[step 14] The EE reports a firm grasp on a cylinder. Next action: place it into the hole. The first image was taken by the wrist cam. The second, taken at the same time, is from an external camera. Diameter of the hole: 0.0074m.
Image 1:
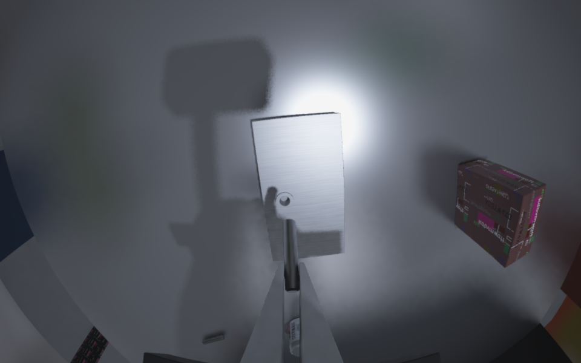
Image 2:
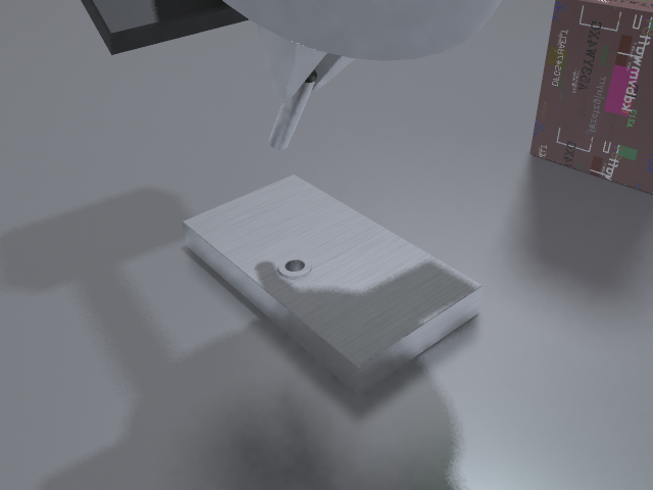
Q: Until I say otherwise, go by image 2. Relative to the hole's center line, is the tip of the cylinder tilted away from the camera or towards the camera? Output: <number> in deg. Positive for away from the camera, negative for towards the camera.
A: 30

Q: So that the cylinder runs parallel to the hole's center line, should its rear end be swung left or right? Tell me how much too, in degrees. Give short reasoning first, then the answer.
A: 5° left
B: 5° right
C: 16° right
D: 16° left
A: Tip at (278, 143)
30 mm back along its center line: (300, 88)
If it were straight, that would be at (270, 59)
The difference has a component of 26.5 px right
At about 3.15 px/mm, that's 26.5 / 3.15 = 8.4 mm
Its rear end leans asin(8.4 / 30) = 16° that way, so its tip points left
So: D

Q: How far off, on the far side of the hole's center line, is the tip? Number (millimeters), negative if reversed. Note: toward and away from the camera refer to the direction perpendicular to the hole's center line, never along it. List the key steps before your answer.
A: Image 2: tip at (278, 143), hole at (294, 265)
Image 1: tip at (289, 220), hole at (284, 201)
Let g be the gap along the axis, d the offset away from image 2's camera, and s the offset to the right in image 2
s ≈ -2.2 mm
In image 2 it looks 43.3 mm out along the axis: 0.8 g + 0.6 d = 43.3
In image 1 it looks 10.5 mm out along the axis: 0.39 g - 0.81 d + 0.44 s = 10.5
Solving: g = 47.6 mm, d = 8.7 mm
So: 8.7
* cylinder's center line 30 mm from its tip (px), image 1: (291, 275)
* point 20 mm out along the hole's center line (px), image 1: (284, 213)
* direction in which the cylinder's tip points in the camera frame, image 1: [-0.05, -0.79, 0.61]
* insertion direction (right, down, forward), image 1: [-0.03, -0.32, 0.95]
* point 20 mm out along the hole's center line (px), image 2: (291, 221)
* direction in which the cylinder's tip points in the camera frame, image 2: [-0.29, 0.43, 0.85]
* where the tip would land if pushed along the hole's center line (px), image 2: (287, 252)
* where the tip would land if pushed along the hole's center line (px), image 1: (287, 190)

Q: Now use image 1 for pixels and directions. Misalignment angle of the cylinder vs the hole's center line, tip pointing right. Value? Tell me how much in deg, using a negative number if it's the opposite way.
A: -1
